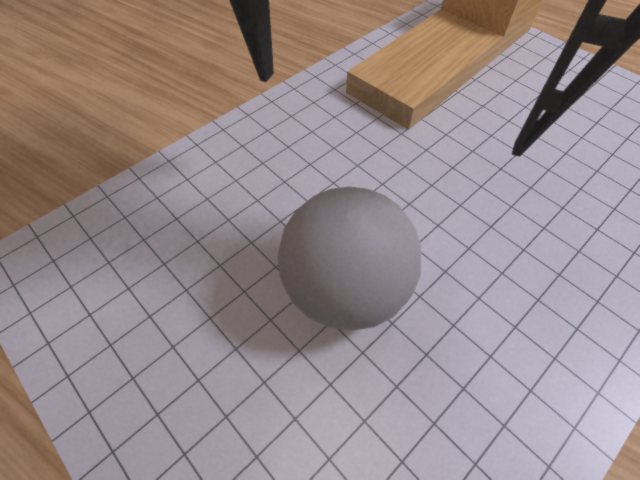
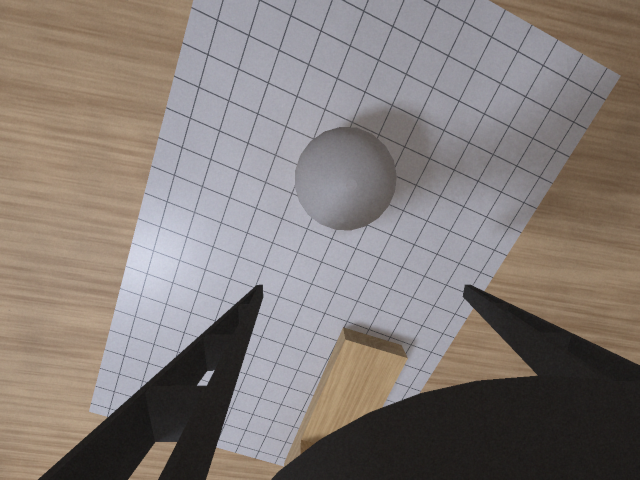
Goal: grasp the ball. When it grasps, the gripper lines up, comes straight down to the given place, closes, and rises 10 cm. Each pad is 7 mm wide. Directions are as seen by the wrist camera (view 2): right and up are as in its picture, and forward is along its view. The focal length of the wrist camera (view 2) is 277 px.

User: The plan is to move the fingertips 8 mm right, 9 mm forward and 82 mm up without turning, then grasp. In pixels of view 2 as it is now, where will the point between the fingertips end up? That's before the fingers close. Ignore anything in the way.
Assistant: [375, 143]

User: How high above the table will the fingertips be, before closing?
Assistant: 28 mm

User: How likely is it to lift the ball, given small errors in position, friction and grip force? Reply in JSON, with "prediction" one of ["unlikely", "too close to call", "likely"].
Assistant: {"prediction": "unlikely"}

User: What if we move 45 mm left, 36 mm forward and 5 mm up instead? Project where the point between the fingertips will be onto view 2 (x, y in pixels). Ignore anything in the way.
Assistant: [288, 274]
